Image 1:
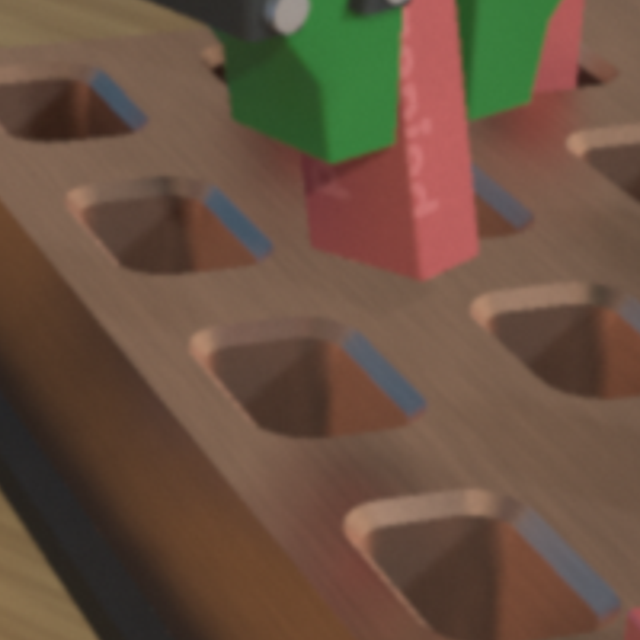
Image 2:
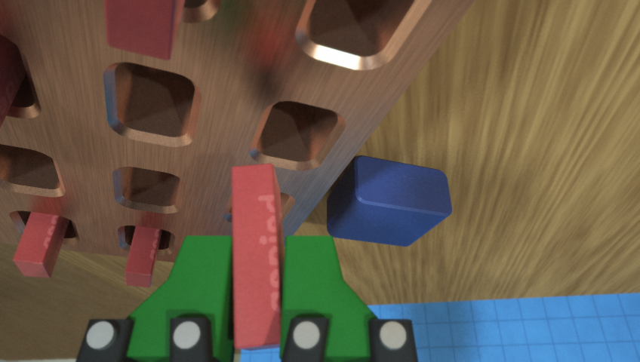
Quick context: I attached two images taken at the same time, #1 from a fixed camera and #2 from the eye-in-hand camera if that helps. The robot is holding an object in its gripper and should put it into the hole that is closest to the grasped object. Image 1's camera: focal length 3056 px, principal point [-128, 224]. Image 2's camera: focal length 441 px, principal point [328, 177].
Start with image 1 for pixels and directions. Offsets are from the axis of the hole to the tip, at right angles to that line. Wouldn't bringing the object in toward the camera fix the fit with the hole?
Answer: Yes

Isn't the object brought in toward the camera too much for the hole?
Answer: No

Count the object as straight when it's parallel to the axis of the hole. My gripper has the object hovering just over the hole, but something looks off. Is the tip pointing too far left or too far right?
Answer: Too far right.

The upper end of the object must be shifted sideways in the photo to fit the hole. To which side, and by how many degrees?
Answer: Right, 9°

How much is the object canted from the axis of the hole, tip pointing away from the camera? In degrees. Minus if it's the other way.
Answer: -1

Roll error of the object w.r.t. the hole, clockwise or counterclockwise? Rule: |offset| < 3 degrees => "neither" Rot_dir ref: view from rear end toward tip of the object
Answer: Counterclockwise

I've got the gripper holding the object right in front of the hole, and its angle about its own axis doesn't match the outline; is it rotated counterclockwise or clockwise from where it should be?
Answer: It's rotated 20° counterclockwise from where it should be.

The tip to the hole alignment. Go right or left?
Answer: Left

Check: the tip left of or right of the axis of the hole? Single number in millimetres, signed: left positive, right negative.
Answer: -9
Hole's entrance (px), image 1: [305, 374]
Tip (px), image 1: [393, 252]
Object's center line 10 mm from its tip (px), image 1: [384, 167]
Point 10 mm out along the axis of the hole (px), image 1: [310, 293]
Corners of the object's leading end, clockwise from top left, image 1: [307, 249], [366, 222], [482, 255], [422, 283]
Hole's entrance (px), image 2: [295, 139]
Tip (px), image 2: [257, 179]
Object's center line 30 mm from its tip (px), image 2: [263, 311]
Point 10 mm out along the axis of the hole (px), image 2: [293, 172]
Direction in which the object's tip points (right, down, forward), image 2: [-0.10, -0.92, 0.39]
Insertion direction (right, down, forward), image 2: [0.00, -0.86, 0.51]
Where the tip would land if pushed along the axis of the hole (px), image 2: [262, 129]
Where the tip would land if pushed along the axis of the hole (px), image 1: [384, 370]

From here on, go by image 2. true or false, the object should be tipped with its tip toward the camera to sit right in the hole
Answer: false

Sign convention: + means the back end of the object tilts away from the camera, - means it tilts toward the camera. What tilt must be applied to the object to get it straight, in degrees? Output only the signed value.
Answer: -7

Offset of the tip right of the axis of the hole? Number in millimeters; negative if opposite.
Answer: -9
